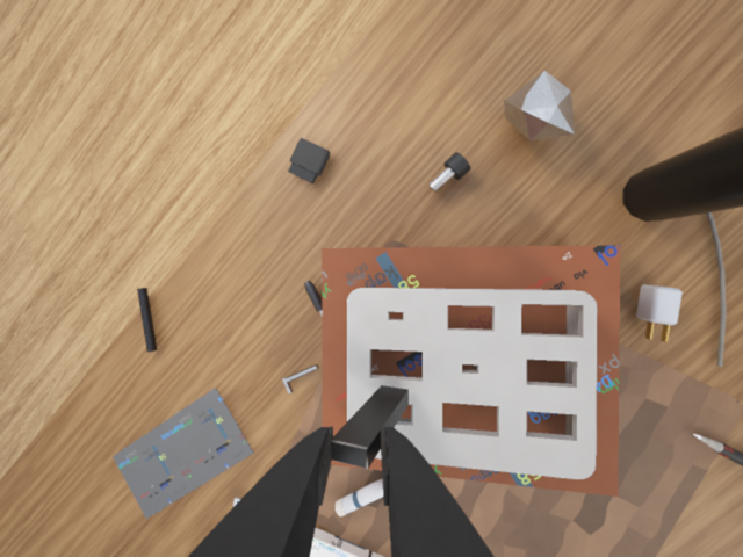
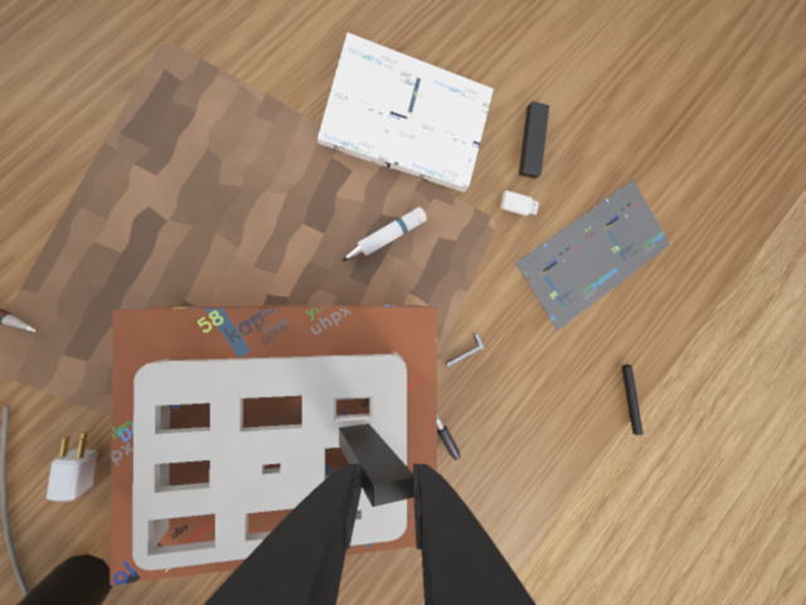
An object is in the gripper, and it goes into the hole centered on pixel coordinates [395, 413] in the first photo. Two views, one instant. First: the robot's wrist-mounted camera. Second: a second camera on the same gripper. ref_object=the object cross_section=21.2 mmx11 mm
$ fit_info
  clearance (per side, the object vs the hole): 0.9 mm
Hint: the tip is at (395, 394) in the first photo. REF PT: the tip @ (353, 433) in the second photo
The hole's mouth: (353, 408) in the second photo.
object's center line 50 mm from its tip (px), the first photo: (370, 426)
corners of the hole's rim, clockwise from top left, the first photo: (380, 403), (411, 406), (411, 423), (380, 420)
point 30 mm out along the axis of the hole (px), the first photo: (391, 434)
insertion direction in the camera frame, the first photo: [0.18, -0.01, 0.98]
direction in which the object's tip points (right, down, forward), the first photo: [0.37, -0.03, 0.93]
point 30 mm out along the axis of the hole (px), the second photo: (355, 424)
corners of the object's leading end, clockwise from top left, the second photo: (339, 428), (367, 424), (367, 438), (339, 442)
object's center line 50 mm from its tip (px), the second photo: (375, 464)
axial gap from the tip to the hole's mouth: 3 mm
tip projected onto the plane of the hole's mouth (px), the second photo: (353, 431)
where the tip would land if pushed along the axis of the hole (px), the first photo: (395, 392)
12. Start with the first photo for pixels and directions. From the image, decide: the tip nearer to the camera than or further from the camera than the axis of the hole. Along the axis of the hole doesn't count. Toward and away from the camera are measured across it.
nearer
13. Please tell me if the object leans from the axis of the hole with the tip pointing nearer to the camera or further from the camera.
nearer
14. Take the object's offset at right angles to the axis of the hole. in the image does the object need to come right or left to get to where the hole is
right
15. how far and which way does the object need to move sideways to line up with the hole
4 mm right
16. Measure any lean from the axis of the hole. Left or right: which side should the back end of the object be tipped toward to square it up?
Right
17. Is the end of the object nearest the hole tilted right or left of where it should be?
right
